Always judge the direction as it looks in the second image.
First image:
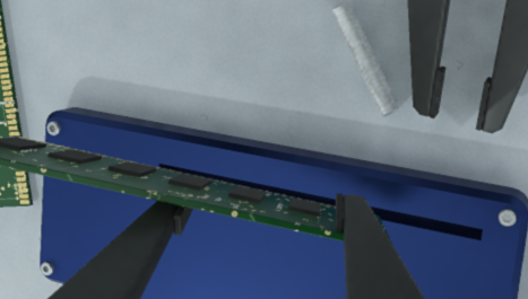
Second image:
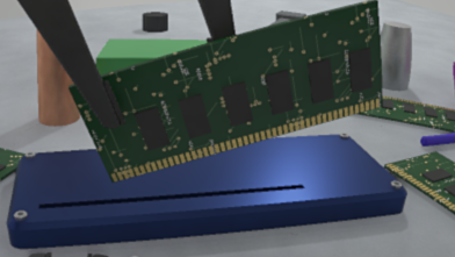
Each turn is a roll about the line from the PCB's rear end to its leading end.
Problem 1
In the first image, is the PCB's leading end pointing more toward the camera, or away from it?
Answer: Away
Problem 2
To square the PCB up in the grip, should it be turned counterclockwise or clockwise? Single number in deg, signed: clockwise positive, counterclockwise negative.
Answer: -12
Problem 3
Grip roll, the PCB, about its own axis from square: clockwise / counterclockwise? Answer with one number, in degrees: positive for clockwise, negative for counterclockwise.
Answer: +12
